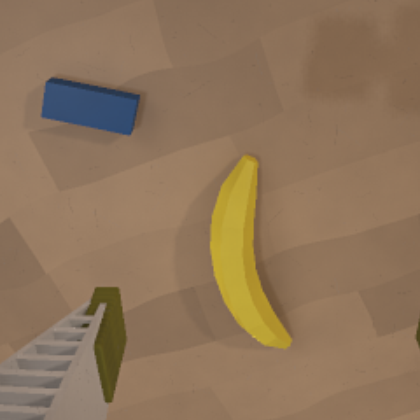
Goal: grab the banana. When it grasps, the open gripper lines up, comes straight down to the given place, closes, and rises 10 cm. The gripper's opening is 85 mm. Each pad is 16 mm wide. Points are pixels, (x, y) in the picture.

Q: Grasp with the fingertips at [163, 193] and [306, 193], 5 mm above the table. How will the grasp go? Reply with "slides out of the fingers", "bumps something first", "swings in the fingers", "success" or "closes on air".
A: success
